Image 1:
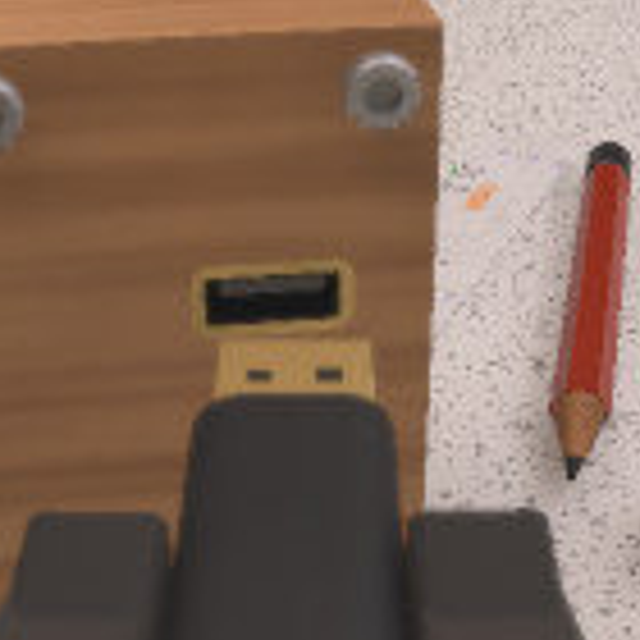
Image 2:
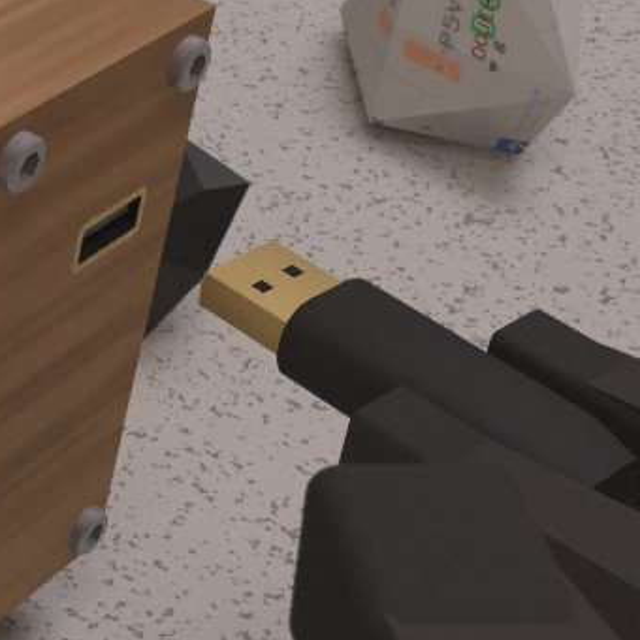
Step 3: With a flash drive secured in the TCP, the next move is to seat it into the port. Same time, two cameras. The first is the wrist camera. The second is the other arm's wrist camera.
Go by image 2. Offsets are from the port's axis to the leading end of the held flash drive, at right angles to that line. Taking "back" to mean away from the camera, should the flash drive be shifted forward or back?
back
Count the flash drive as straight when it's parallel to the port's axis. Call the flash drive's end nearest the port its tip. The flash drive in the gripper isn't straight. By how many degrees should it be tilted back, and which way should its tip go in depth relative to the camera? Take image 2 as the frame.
8°, tip toward the camera
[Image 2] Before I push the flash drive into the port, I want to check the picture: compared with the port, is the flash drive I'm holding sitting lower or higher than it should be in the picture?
higher
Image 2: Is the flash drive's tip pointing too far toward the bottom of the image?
No
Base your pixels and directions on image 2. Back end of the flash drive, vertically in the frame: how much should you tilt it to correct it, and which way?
5°, up
